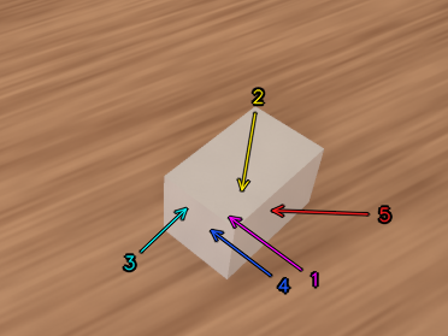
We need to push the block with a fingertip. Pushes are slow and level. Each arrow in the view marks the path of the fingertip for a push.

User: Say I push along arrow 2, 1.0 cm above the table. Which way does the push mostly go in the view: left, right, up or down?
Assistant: down

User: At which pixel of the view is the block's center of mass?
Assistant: (241, 190)

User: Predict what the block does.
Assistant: It slides along with almost no turn.
